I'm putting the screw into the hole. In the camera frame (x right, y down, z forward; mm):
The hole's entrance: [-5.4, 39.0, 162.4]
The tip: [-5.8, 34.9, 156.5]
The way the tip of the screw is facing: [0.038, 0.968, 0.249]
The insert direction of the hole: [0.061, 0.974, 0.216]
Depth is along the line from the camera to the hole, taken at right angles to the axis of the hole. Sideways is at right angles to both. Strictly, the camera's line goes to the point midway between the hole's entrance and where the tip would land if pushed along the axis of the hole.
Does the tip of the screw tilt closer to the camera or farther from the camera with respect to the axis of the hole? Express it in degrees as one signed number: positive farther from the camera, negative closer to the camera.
2
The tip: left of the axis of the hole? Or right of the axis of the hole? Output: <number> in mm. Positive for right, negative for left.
0
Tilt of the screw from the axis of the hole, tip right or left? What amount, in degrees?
left, 1°
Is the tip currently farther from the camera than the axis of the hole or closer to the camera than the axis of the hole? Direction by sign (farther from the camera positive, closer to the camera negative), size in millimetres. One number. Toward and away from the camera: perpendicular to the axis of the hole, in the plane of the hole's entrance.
-5
